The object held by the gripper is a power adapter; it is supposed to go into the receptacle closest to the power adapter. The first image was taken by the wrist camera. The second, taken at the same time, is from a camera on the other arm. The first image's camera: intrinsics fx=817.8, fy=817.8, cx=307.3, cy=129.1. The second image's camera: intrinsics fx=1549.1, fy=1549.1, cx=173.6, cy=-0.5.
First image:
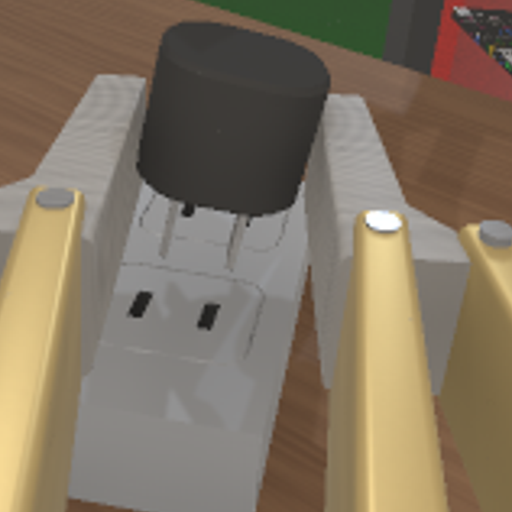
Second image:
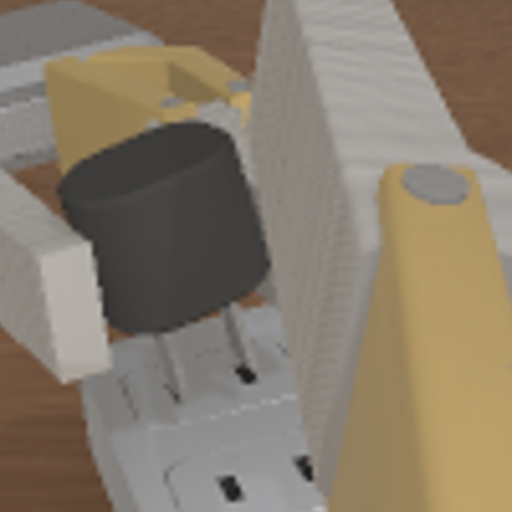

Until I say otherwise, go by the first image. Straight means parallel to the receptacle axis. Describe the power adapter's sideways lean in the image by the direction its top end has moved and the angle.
Right, 9°

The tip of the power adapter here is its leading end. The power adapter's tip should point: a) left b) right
b

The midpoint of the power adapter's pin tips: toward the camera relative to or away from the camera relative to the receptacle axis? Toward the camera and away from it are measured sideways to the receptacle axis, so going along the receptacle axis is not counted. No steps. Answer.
away

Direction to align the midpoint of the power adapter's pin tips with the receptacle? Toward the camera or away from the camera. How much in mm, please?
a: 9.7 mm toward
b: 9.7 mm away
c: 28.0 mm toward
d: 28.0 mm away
a

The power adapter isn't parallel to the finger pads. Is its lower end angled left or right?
left

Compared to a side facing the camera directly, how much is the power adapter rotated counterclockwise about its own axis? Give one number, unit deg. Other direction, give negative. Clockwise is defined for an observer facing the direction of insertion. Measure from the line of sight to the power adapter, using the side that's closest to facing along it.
4

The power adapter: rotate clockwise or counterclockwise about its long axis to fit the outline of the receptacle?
clockwise

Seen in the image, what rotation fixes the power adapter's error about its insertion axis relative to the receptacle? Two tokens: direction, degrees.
clockwise 10
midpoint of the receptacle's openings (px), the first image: (174, 309)
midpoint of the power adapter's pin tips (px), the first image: (197, 254)
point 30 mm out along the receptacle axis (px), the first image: (182, 164)
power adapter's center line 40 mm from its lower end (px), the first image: (245, 64)
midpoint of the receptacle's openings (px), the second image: (212, 382)
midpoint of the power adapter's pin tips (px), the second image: (214, 379)
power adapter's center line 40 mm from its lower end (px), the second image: (147, 171)
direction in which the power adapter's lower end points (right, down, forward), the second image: [0.28, 0.92, 0.26]
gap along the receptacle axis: 5.6 mm
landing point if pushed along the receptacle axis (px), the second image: (219, 409)
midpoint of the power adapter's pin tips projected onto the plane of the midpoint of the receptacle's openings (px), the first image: (195, 278)

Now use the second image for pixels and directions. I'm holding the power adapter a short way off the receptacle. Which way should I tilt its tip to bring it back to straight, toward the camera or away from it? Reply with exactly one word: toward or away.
toward
